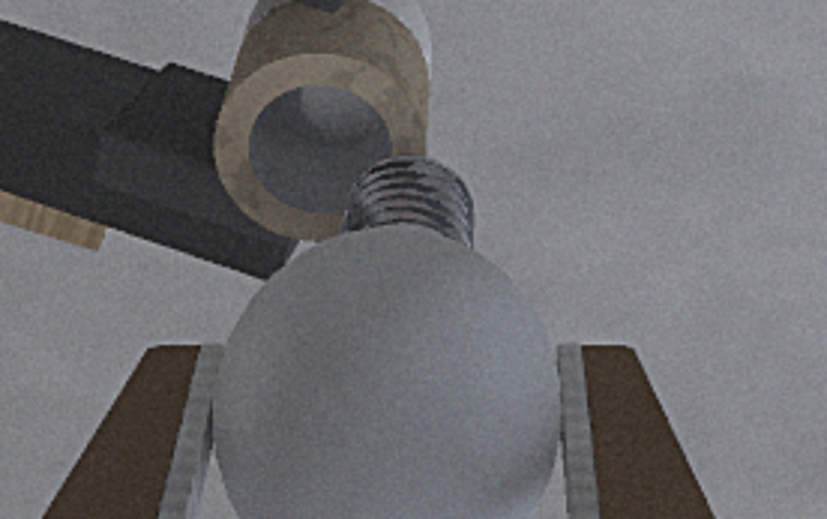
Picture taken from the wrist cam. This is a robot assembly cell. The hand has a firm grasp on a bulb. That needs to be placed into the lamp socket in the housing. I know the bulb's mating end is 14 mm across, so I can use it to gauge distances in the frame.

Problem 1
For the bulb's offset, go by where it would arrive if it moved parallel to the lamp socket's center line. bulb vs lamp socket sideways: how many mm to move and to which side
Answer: 10 mm, left

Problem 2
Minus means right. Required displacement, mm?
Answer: 10 mm

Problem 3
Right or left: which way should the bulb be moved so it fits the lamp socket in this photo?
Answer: left

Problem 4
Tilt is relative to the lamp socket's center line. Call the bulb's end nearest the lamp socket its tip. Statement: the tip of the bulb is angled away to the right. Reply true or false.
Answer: true

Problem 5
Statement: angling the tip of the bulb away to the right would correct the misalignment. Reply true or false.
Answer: false

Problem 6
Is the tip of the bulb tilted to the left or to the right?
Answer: The tip is tilted to the right.

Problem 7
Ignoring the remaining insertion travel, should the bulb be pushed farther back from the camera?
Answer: No.

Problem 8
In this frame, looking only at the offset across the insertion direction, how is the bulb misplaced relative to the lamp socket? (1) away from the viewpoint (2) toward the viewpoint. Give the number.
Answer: 1
